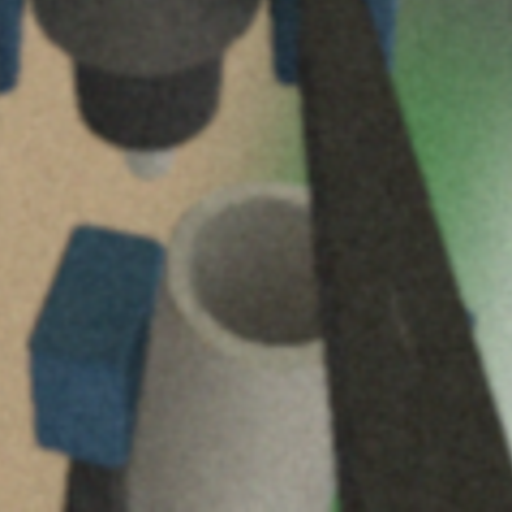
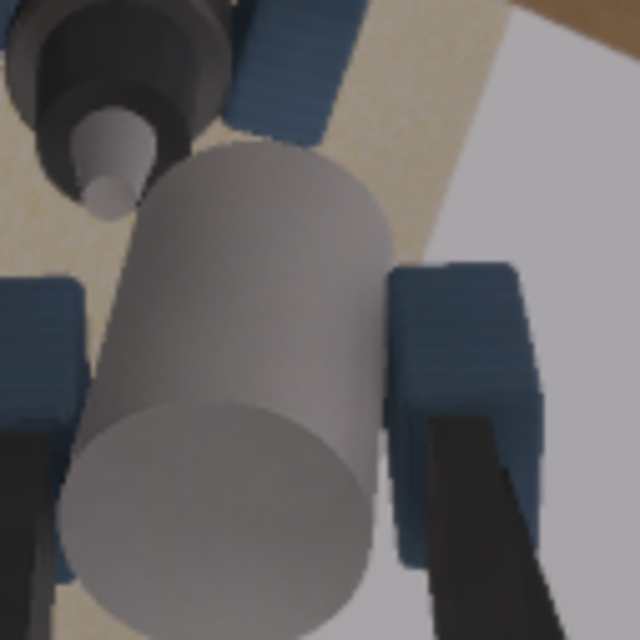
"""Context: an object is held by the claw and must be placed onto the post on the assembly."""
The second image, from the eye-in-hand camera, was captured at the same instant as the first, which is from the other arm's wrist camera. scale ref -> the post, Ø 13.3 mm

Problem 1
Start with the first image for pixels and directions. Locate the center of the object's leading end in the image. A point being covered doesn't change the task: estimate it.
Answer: [274, 270]
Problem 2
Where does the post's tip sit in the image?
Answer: [149, 160]
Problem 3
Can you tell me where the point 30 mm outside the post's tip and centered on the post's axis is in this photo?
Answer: [152, 392]
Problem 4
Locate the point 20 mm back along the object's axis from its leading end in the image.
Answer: [243, 418]
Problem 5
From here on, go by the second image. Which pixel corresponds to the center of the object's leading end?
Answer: [263, 252]
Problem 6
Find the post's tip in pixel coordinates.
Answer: [110, 198]
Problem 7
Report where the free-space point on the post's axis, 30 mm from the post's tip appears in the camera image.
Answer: [93, 458]
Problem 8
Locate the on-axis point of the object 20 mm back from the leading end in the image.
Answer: [233, 425]
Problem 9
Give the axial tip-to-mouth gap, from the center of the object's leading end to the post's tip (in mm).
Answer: 9.0
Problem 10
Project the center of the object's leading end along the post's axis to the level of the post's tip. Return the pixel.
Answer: [260, 184]
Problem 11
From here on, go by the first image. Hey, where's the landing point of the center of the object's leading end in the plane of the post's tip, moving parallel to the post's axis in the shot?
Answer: [276, 195]
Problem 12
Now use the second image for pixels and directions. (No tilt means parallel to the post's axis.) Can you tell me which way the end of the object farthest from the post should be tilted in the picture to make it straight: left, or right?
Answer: Right
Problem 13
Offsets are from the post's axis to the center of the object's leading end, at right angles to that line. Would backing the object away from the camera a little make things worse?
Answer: No
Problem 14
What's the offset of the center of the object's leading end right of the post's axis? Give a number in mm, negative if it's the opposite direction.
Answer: 11.1
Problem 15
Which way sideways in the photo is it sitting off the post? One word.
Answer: right
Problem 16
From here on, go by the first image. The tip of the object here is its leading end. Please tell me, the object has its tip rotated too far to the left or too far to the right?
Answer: Too far to the right.
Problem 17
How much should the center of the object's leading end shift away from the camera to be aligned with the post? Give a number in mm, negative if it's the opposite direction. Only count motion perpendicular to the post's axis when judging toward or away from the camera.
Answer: 3.7
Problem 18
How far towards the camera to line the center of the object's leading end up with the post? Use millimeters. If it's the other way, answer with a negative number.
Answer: -3.7
